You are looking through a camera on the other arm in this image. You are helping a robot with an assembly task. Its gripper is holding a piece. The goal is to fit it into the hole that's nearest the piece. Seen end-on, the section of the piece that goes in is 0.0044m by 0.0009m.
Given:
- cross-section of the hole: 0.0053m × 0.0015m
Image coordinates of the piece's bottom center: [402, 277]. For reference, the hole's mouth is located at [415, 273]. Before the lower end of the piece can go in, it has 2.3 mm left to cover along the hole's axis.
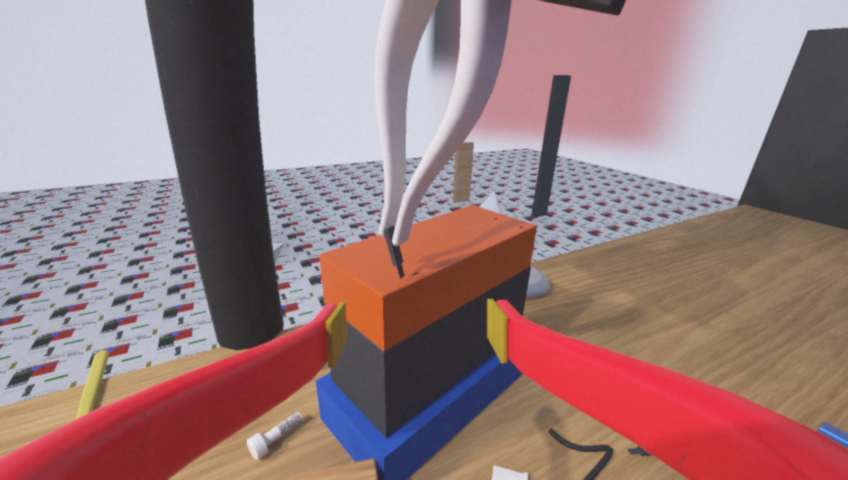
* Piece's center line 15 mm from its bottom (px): [395, 251]
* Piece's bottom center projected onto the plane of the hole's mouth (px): [402, 281]
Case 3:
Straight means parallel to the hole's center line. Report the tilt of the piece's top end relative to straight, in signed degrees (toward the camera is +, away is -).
-7°
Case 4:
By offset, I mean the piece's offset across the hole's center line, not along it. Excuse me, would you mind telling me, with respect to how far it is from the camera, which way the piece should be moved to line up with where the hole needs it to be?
Farther from the camera
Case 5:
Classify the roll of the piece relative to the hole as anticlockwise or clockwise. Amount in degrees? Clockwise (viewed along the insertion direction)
Unclear from this view: somewhere between 22 degrees clockwise and 36 degrees anticlockwise. I'd look again from closer, or from another side.
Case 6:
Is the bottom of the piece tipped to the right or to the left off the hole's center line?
Right
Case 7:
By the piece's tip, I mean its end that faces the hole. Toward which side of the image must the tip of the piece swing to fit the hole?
Left
